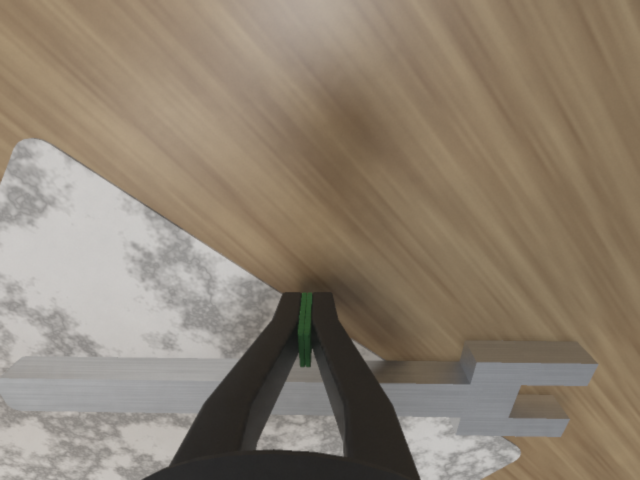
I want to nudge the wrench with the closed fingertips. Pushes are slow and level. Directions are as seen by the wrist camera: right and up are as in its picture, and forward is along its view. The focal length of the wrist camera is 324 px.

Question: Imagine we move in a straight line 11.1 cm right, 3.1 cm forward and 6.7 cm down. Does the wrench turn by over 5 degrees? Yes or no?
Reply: Yes

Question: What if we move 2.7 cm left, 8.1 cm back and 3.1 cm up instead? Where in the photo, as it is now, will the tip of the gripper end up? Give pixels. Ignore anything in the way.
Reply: (140, 232)

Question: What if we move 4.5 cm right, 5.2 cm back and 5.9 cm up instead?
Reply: (465, 132)

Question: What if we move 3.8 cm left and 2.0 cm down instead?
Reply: (218, 354)

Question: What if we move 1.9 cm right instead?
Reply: (351, 307)

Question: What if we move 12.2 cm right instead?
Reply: (591, 307)
